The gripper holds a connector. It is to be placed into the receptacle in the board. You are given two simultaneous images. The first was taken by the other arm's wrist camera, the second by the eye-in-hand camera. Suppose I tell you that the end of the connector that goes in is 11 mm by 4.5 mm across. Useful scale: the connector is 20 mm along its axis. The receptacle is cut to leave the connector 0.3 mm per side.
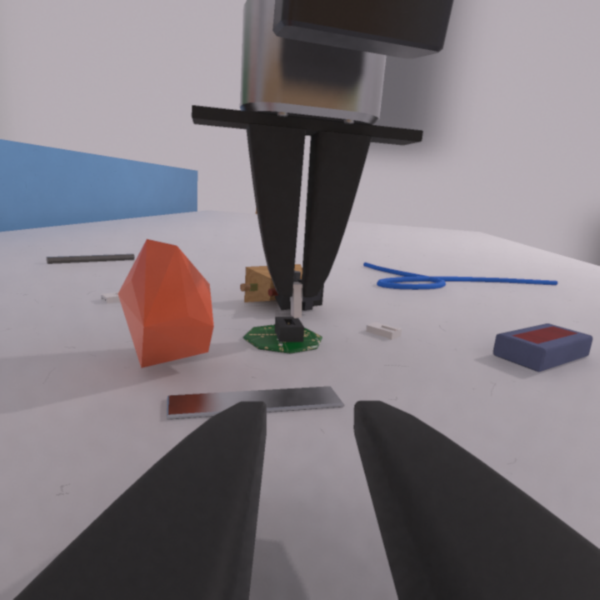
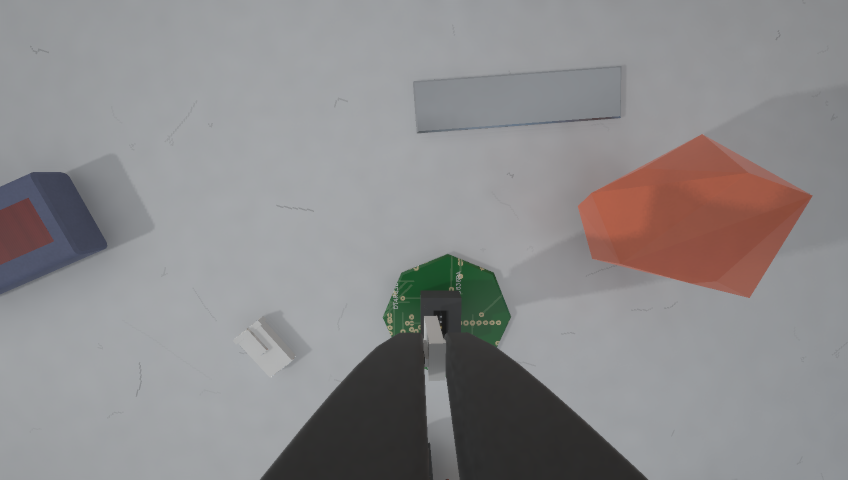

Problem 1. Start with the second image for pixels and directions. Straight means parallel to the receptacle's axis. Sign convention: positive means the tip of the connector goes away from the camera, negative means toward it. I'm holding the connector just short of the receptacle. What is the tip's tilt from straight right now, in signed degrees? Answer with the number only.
-6

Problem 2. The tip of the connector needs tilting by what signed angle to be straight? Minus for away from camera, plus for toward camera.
-6°

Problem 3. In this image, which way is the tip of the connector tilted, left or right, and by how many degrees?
Left, 3 degrees

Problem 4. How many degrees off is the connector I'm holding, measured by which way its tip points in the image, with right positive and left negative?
-3°

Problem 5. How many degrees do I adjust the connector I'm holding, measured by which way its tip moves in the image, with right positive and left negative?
3°

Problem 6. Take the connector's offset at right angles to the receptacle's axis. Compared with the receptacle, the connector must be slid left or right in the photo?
Right
